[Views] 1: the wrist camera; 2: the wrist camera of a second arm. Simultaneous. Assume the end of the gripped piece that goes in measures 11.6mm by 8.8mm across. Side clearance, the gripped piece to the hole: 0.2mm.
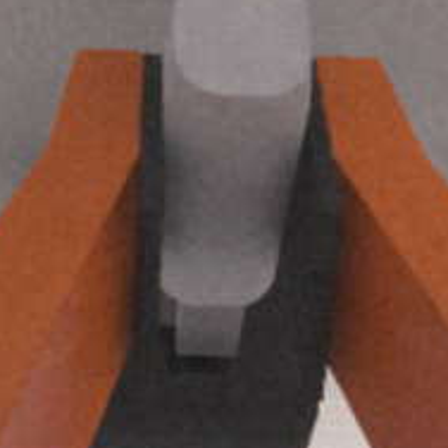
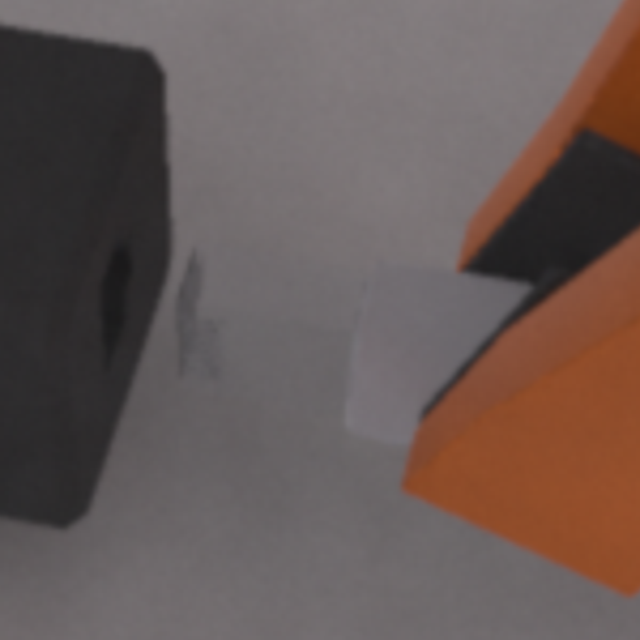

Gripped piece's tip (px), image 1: (205, 305)
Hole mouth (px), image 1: (196, 320)
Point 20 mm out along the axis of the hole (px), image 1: (206, 243)
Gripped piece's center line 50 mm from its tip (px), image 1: (237, 64)
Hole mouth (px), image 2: (113, 302)
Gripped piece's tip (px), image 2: (187, 313)
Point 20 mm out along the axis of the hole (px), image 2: (343, 344)
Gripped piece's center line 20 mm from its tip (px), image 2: (420, 356)
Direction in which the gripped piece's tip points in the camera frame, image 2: [-0.97, -0.18, 0.18]
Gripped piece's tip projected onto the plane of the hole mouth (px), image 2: (111, 299)
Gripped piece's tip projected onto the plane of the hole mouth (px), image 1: (202, 329)
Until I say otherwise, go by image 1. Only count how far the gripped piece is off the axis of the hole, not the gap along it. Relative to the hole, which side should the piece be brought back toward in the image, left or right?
Left
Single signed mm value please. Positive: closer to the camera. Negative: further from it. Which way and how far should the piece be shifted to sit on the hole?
-1
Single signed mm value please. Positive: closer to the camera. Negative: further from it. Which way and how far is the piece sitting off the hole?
1
